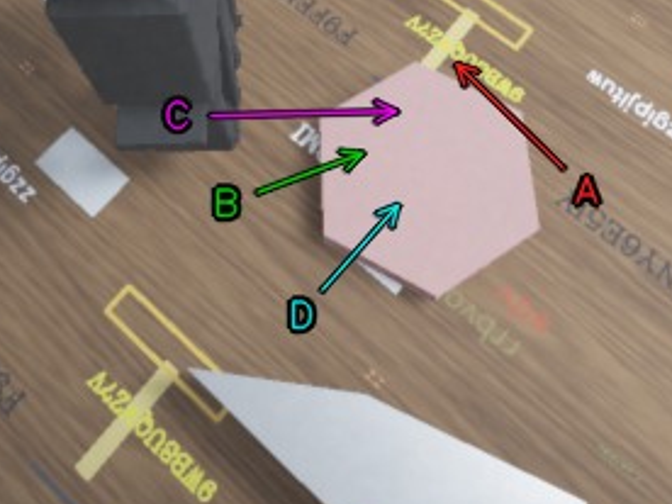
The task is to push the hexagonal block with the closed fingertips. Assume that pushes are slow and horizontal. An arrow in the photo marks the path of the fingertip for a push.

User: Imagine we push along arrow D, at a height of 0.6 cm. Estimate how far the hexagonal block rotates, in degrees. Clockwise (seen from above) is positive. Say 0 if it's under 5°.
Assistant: 0
